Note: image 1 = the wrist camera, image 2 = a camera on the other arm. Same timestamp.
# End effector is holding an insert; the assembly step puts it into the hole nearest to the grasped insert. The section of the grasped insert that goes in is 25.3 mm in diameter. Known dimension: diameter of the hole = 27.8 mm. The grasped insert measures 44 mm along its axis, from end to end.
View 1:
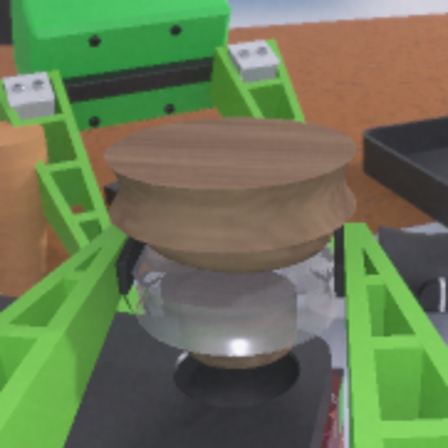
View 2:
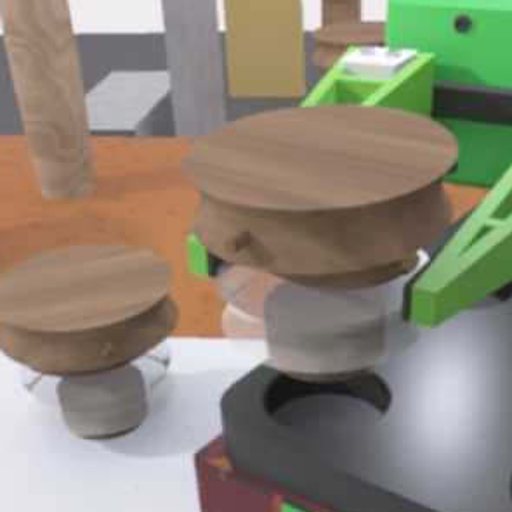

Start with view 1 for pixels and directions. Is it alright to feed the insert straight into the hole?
Not yet. Swing the insert's tail end 2° toward the camera, pivoting on its tip. Move the insert 1 mm left and 3 mm away from the camera. Then slide it straight in.
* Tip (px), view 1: x=239, y=339
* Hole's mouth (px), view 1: x=236, y=369
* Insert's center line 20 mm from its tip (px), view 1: x=235, y=257
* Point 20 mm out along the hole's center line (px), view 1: x=231, y=294
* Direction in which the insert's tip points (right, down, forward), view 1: [0.01, 0.99, 0.17]
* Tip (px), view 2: x=325, y=349
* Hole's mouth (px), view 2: x=326, y=395
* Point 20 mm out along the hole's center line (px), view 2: x=325, y=316
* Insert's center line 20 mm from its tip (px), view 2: x=322, y=267
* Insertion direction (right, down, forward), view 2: [0.05, 0.79, 0.61]
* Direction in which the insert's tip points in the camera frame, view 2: [0.08, 0.76, 0.64]
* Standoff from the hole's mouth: 10 mm
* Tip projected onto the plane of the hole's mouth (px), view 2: x=326, y=387
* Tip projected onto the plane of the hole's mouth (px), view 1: x=241, y=376
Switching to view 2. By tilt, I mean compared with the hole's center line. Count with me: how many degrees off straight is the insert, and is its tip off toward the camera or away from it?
2 degrees, away from the camera.
